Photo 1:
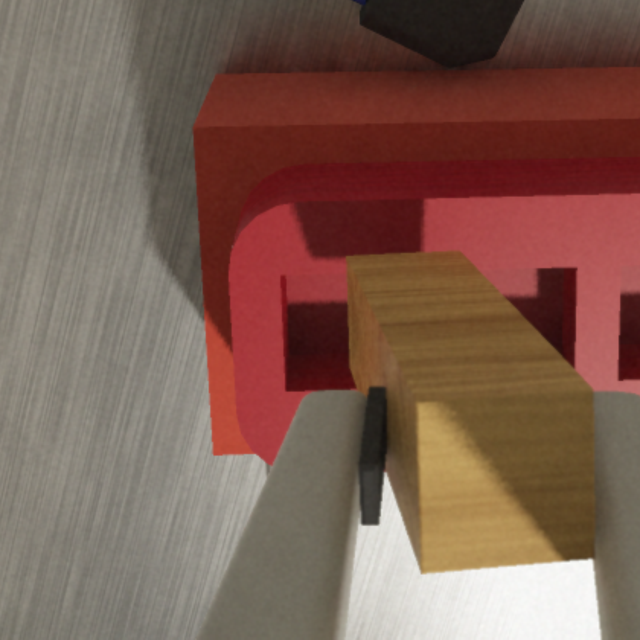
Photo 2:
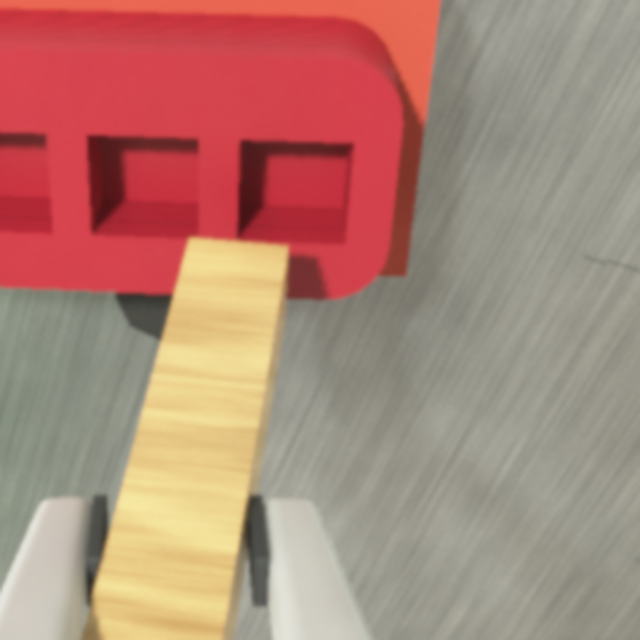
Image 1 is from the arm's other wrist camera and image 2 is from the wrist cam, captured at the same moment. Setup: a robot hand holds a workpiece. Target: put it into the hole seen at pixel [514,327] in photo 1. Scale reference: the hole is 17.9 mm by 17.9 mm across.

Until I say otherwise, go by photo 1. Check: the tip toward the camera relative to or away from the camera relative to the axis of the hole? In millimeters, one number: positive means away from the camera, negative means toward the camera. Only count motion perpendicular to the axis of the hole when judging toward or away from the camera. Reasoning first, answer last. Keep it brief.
Photo 1: tip at [404, 309], hole at [514, 327]
Photo 2: tip at [238, 279], hole at [143, 188]
Let g be the gap along the axis, d the offset away from photo 1's camera, and s the offset to the right in photo 1
s ≈ -14.4 mm
In photo 1 it looks -6.2 mm out along the axis: 0.38 g + 0.92 d + 0.08 s = -6.2
In photo 2 it looks 10.1 mm out along the axis: 0.44 g - 0.82 d + 0.35 s = 10.1
Solving: g = 13.7 mm, d = -11.1 mm
Answer: -11.1
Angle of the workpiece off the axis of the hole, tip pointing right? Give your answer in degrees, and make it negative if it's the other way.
-7
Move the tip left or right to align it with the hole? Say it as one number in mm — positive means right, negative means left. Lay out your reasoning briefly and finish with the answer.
Tip at [404, 309], hole at [514, 327]
Gap along the axis ≈ 13.5 mm
Pushed straight in, it lands at [401, 274]
Its miss has a component of 101.0 px left
Scale that way ≈ 7.0 px/mm
Offset = 101.0 / 7.0 = 14.4 mm
Answer: +14.4
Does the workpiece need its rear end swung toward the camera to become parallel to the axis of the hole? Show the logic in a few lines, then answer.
If it were straight, the workpiece would be seen about 21° from end-on
It's seen about 13° from end-on
Its rear end leans 21 - 13 = 8° toward the camera, so its tip points away from the camera
Answer: No
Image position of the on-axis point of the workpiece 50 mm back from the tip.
[464, 409]
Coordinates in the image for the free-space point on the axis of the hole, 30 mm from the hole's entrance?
[539, 416]
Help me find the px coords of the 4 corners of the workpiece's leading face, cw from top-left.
[346, 255], [459, 250], [462, 360], [349, 367]
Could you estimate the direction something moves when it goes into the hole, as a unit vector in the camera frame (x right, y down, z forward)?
[-0.08, -0.31, 0.95]
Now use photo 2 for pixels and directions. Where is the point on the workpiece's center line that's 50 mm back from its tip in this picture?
[185, 530]
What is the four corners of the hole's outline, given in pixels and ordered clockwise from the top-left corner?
[86, 134], [199, 138], [198, 239], [91, 235]
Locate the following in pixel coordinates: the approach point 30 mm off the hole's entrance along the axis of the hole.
[120, 281]
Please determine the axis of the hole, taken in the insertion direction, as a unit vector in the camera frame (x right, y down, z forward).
[0.08, -0.56, 0.83]
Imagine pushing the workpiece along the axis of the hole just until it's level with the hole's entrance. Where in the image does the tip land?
[241, 238]
